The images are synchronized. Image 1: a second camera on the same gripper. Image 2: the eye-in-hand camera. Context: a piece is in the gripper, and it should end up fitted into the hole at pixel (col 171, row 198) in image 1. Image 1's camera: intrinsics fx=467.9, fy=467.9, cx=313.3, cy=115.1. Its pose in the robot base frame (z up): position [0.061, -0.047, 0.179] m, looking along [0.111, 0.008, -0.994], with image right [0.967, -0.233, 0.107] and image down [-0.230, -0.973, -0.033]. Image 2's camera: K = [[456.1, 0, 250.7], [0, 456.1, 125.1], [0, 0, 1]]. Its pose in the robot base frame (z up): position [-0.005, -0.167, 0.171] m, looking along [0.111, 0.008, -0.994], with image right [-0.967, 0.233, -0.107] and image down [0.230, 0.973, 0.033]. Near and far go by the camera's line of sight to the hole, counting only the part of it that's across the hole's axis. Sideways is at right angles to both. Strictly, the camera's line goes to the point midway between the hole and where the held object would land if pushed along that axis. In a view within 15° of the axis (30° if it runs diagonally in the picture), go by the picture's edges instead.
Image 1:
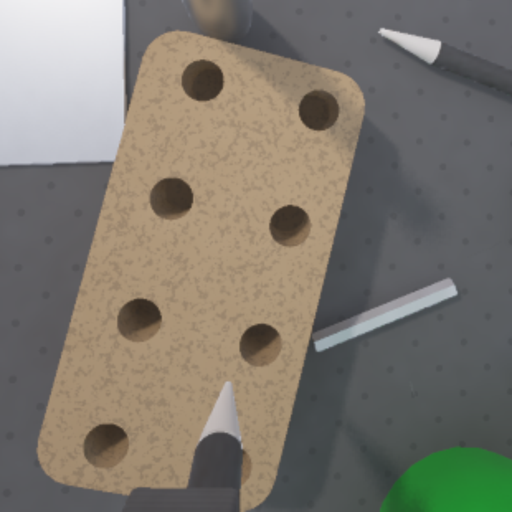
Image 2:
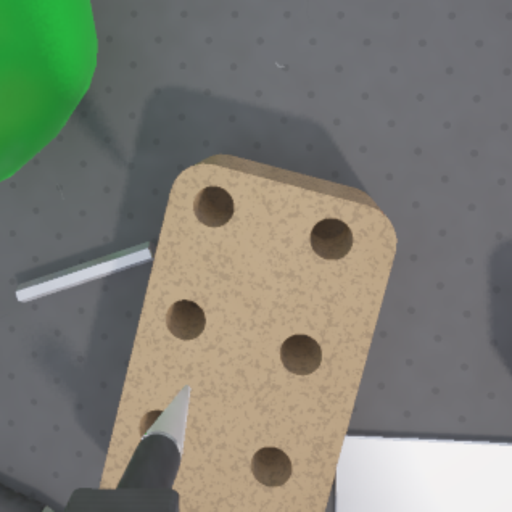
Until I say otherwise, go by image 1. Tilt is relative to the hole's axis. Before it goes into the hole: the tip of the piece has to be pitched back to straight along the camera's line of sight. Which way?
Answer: Away from the lens
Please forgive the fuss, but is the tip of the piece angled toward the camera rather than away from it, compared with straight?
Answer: Yes
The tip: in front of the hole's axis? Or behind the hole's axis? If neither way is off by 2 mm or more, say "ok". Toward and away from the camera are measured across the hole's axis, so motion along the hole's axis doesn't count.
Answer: Behind
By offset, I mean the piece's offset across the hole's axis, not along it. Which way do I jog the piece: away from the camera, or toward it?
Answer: toward
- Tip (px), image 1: x=228, y=385
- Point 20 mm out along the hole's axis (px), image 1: x=156, y=209
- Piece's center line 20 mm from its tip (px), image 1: x=220, y=441
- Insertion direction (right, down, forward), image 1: [-0.11, 0.03, 0.99]
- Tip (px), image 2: x=186, y=388
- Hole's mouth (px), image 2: x=271, y=466
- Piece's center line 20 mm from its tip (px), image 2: x=163, y=443
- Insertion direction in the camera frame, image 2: [0.11, -0.03, 0.99]
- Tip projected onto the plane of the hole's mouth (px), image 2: x=209, y=332
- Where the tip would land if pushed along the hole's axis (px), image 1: x=235, y=334
